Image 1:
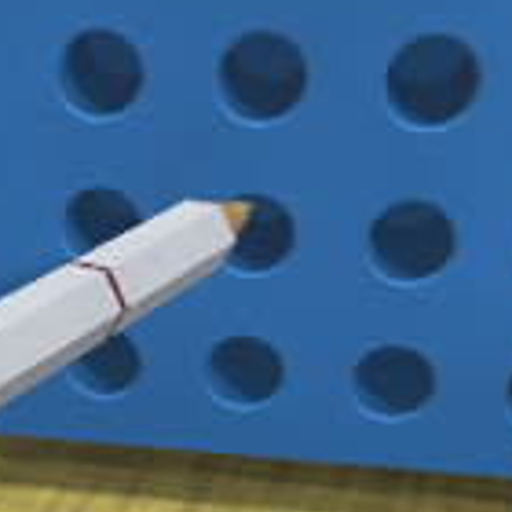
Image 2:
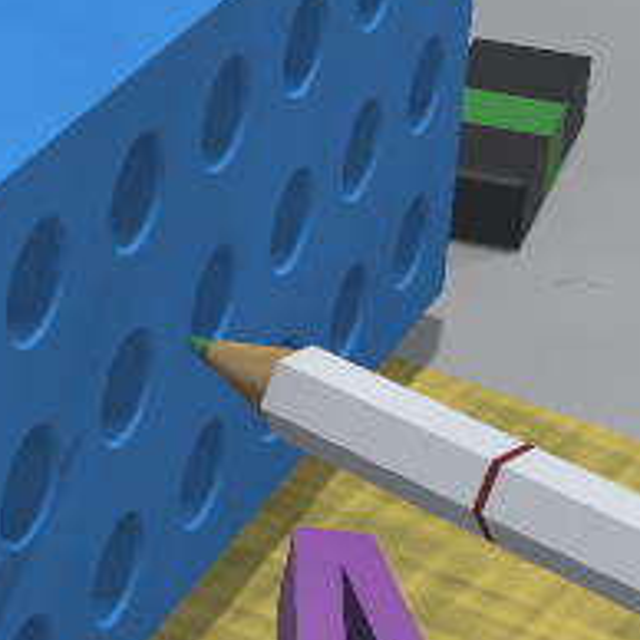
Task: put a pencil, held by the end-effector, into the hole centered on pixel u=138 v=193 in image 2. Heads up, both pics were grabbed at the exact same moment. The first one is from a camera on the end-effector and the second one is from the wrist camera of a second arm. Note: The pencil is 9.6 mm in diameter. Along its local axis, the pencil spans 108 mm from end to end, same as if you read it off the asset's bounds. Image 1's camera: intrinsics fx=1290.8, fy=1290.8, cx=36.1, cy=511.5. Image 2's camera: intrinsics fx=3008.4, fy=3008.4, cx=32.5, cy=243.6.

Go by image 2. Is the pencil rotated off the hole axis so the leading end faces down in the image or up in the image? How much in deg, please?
Up, 7.8 deg
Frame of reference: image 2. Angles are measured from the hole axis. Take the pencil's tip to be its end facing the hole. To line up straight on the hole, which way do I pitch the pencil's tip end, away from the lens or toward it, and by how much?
Toward the lens, 20.0°
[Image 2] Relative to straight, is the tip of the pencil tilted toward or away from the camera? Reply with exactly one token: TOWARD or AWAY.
AWAY
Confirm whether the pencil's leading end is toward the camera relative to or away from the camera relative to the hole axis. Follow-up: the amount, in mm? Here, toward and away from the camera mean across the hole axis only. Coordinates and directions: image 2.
Away, 8 mm
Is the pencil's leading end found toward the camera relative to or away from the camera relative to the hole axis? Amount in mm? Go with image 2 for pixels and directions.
Away, 8 mm
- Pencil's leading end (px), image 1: (251, 205)
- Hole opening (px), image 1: (260, 79)
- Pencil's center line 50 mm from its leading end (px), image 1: (43, 327)
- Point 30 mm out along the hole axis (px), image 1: (236, 150)
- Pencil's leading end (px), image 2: (191, 342)
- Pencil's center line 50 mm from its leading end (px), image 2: (590, 531)
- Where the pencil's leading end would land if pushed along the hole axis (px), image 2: (132, 326)
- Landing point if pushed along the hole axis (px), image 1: (255, 189)
